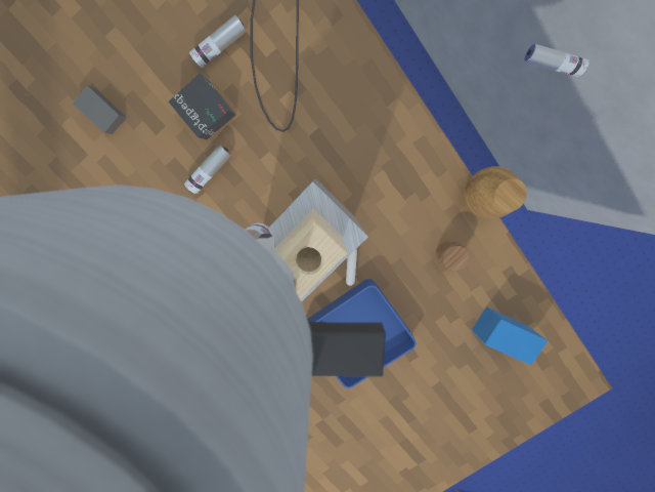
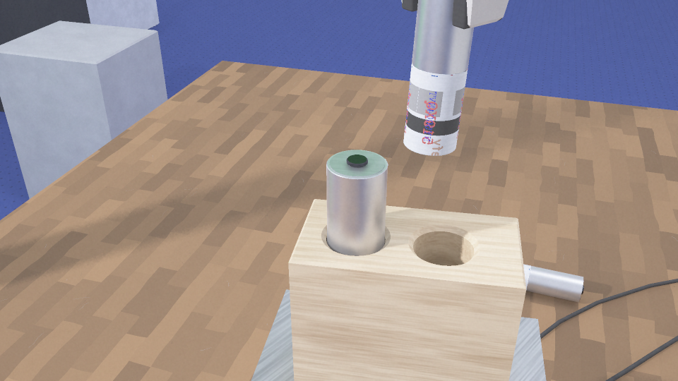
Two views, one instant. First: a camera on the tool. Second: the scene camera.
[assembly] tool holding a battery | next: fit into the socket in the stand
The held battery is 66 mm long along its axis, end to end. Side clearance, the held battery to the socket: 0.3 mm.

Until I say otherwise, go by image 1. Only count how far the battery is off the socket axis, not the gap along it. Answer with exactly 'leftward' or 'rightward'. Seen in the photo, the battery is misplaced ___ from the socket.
leftward

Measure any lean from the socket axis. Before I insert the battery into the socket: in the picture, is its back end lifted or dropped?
Lifted

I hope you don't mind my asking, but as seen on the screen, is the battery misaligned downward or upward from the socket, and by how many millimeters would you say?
Upward, 20.9 mm

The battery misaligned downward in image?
No

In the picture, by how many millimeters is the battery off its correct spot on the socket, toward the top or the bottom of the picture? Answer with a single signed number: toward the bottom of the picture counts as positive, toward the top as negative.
-20.9 mm
